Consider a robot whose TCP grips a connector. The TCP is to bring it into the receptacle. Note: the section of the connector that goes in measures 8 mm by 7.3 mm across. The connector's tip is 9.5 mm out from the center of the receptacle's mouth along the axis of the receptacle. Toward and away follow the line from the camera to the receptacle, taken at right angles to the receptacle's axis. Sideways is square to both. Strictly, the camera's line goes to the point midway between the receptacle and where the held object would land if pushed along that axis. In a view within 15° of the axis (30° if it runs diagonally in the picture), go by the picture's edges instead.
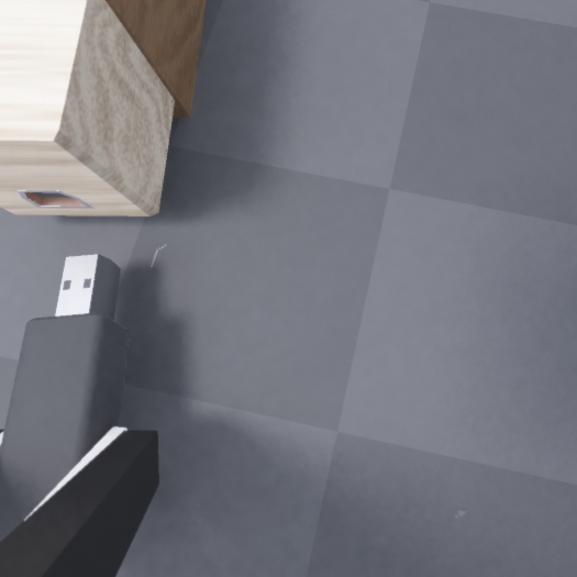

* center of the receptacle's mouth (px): (53, 199)
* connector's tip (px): (91, 262)
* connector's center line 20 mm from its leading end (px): (73, 371)
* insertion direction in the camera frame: [0.01, -0.94, 0.33]
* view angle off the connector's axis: 68°
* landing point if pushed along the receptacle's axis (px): (100, 213)

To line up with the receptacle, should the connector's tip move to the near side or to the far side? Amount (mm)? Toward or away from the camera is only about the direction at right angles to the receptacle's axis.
5 mm to the near side

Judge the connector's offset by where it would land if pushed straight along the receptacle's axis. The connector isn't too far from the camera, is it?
Yes, it is.

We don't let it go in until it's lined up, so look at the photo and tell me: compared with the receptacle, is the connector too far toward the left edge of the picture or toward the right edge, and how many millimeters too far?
Toward the right edge, 8 mm

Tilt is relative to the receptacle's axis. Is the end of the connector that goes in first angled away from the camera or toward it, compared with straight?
away

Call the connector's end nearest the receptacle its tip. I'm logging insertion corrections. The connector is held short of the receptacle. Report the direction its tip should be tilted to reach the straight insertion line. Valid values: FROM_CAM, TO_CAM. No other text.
TO_CAM
